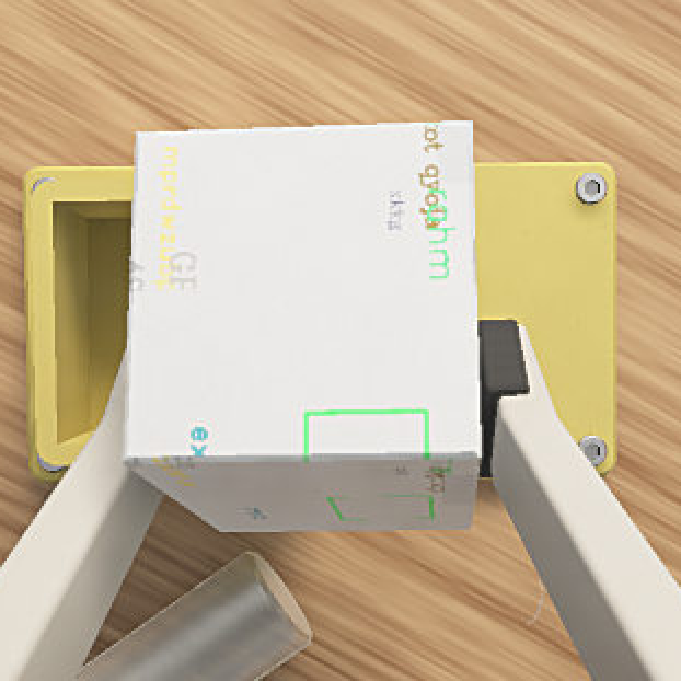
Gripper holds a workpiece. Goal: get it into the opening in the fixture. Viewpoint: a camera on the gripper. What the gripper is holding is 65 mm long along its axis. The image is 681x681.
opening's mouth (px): [176, 322]
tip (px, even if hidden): [345, 409]
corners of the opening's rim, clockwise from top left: [52, 201], [296, 199], [299, 442], [57, 444]
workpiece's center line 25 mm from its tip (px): [331, 372]
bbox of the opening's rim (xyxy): [52, 199, 299, 444]
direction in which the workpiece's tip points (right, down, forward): [0.08, 0.23, 0.97]

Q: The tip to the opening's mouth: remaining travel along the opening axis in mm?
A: Can't tell exactly from nearly end-on: about 0 to 15 mm. A side view would settle it.
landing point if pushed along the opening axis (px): [344, 406]
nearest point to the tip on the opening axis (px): [170, 322]

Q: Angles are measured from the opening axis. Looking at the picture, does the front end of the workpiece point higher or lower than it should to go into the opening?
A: lower

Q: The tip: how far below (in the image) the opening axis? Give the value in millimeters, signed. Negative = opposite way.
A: +14.1

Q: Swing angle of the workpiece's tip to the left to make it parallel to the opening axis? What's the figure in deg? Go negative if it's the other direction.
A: +5

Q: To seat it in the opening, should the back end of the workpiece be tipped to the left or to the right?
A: right

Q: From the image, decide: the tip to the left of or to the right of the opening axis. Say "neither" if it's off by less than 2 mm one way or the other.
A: right

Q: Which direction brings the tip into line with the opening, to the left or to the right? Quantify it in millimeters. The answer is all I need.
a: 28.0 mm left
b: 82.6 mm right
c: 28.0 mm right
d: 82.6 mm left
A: a
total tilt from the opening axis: 17°
